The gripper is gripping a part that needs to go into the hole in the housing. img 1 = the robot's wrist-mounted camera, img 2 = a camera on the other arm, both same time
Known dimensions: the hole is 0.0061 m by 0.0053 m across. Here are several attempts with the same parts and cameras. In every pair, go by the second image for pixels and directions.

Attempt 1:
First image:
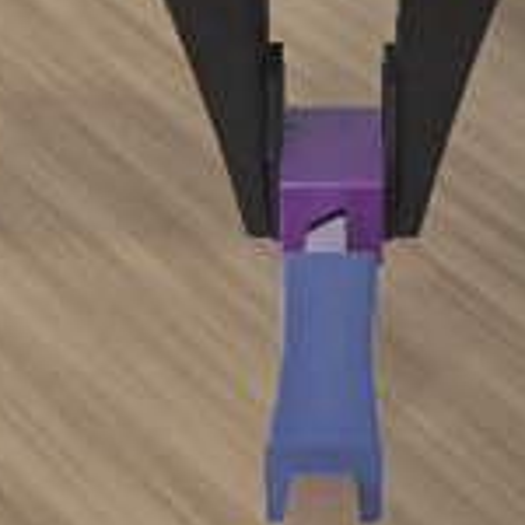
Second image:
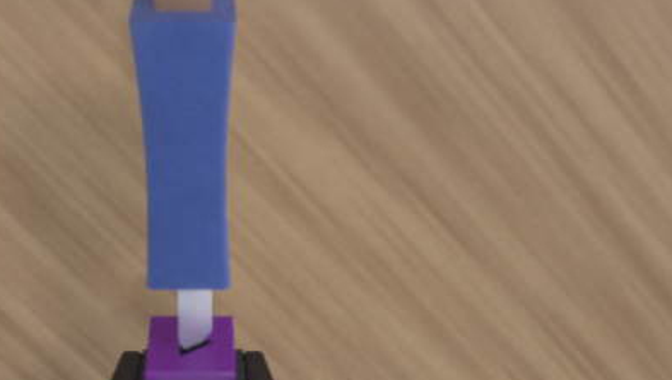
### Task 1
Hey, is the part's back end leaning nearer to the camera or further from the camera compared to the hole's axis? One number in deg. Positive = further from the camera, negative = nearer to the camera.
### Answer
0
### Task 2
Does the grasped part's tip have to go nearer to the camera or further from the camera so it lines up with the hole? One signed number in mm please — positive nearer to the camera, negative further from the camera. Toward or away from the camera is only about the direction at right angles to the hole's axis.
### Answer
0.0
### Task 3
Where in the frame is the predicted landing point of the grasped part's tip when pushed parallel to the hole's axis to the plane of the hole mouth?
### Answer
(190, 342)
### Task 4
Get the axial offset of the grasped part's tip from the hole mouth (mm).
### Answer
0.1 mm

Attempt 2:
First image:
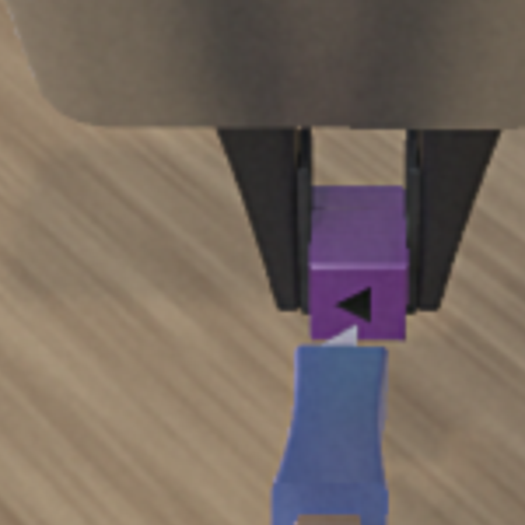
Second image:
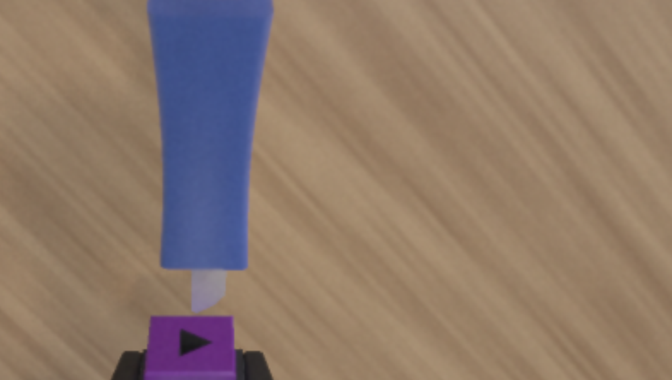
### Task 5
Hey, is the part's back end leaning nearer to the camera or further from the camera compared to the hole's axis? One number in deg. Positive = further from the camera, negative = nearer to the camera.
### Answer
-13
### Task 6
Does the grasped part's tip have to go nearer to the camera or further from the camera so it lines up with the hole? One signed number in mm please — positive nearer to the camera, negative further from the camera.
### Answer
1.1
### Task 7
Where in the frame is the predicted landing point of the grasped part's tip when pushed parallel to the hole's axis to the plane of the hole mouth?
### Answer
(202, 337)
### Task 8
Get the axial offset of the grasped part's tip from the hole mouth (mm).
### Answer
6.7 mm

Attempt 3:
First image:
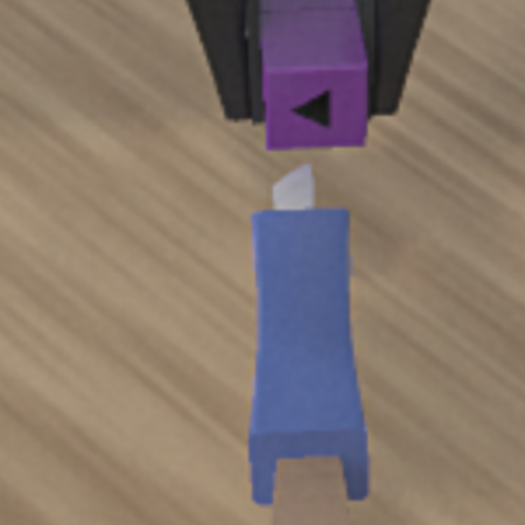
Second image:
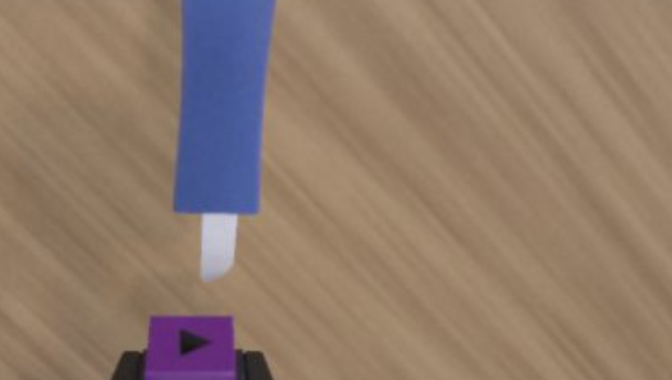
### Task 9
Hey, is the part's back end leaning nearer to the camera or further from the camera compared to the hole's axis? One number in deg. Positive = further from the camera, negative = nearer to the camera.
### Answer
0
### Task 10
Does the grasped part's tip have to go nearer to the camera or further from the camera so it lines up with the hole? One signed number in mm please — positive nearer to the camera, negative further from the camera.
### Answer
2.9
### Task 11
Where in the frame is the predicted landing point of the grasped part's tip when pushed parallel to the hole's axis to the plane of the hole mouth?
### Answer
(210, 328)
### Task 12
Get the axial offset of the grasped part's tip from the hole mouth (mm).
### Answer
10.6 mm
